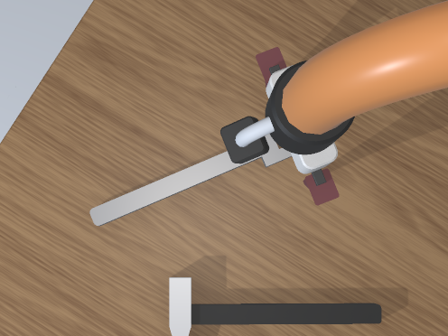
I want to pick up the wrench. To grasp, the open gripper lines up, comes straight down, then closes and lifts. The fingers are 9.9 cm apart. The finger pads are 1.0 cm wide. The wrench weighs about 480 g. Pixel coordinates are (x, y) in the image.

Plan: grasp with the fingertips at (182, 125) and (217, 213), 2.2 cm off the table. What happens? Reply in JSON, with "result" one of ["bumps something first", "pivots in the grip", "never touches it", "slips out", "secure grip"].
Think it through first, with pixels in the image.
Way in: clear.
Between the pads: nothing. They close 1.0 cm short of it.
Answer: {"result": "never touches it"}
